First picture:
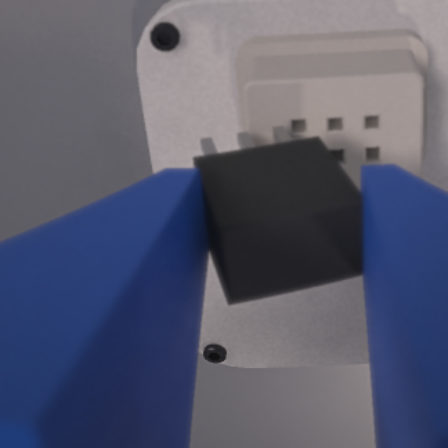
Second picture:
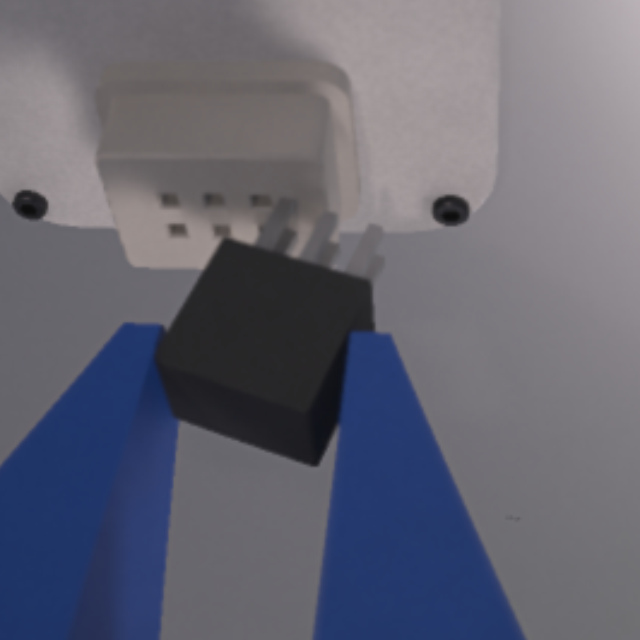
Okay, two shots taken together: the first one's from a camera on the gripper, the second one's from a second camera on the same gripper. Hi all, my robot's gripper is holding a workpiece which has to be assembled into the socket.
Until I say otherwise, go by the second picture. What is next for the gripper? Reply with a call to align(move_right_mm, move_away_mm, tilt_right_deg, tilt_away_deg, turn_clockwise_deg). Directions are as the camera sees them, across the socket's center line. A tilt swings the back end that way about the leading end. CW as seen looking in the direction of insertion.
align(-12.5, 2.9, 18, -4, -1)
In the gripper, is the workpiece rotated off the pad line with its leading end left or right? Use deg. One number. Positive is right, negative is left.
18
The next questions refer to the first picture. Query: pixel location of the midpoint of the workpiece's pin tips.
(243, 152)
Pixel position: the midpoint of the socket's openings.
(336, 141)
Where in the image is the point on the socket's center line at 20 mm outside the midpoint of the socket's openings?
(342, 223)
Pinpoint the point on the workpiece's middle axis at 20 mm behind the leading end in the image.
(285, 233)
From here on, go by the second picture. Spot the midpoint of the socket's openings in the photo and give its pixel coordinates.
(218, 217)
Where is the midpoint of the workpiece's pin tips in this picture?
(332, 231)
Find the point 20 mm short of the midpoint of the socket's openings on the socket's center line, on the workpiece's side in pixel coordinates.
(190, 370)
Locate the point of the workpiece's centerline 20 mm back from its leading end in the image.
(254, 379)
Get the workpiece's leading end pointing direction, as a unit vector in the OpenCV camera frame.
[0.35, -0.68, 0.64]
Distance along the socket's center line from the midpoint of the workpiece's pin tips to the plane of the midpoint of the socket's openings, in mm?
2.0 mm
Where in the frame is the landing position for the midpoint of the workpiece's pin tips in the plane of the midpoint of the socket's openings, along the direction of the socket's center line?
(334, 217)
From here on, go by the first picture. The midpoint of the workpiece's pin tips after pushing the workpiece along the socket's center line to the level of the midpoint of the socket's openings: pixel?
(244, 145)
